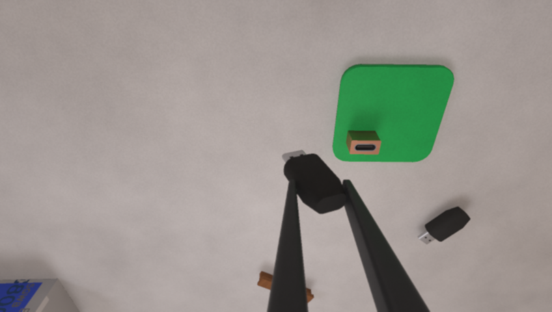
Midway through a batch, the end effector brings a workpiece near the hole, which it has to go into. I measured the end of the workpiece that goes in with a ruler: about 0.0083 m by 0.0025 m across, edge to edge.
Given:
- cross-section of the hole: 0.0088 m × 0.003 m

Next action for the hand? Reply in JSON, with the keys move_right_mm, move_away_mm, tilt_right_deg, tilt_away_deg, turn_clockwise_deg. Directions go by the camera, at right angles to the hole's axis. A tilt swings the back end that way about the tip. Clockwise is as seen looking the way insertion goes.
{"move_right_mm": 27.0, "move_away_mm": 21.8, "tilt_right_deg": -20, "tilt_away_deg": -7, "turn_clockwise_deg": 0}

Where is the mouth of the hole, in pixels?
(365, 147)

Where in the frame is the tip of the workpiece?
(292, 154)

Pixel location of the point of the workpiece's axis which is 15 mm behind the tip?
(312, 179)

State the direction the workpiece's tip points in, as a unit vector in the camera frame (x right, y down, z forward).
[-0.35, -0.51, 0.78]

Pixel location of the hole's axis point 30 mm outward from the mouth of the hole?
(385, 191)

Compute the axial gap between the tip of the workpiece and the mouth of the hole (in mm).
24.8

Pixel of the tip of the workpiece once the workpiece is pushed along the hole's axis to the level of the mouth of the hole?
(290, 121)

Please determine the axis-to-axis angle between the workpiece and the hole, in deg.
21
